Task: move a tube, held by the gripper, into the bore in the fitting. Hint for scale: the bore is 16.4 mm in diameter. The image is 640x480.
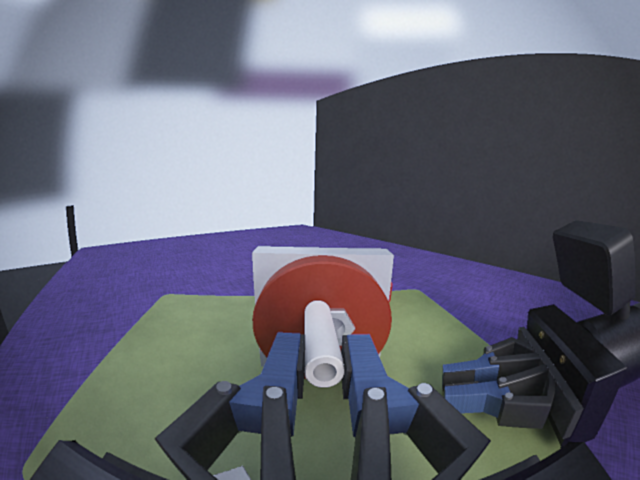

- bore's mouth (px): (331, 329)
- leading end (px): (317, 312)
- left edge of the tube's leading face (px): (305, 313)
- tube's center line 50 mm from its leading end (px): (323, 357)
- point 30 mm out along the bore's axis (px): (335, 359)
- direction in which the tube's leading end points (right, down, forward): [-0.05, -0.09, 0.99]
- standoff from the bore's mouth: 1.0 mm
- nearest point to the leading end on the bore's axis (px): (331, 330)
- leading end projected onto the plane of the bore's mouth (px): (317, 311)

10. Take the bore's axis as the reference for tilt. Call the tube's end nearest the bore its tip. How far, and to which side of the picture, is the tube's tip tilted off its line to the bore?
2° to the left

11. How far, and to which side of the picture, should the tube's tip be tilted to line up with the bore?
2° to the right

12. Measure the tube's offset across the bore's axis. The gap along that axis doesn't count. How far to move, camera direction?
13.1 mm away from the camera.

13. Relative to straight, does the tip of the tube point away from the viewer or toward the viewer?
away

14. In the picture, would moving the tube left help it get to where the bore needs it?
No

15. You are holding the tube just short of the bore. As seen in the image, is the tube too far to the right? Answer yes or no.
No
